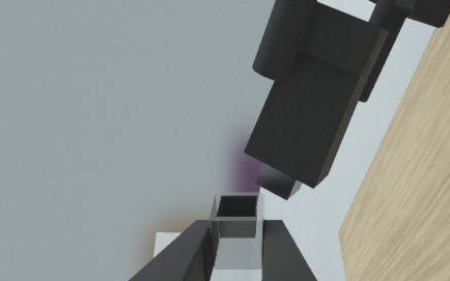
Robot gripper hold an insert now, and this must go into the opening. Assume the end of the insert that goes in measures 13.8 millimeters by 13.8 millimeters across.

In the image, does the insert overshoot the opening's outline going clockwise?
Yes.
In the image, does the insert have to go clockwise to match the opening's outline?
No.
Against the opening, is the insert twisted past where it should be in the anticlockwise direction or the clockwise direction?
clockwise
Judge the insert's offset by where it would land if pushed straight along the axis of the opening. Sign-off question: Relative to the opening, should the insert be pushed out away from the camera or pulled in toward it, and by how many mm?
Out away from the camera, 1.9 mm
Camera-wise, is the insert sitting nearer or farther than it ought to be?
nearer
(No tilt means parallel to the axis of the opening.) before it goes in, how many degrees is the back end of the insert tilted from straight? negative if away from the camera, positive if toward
-5.0°
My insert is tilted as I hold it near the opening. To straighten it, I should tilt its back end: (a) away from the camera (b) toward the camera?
b
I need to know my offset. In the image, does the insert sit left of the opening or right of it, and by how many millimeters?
Right of it, 15.7 mm
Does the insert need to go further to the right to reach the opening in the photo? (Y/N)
N
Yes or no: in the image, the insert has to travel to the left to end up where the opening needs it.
Yes
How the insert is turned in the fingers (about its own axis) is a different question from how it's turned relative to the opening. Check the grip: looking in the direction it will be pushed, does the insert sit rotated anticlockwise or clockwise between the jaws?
It sits rotated anticlockwise between the jaws.
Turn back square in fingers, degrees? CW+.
+31.4°
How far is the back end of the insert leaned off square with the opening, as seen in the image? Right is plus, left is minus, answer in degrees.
21.3°
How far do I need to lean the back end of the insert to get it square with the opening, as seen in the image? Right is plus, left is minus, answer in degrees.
-21.3°
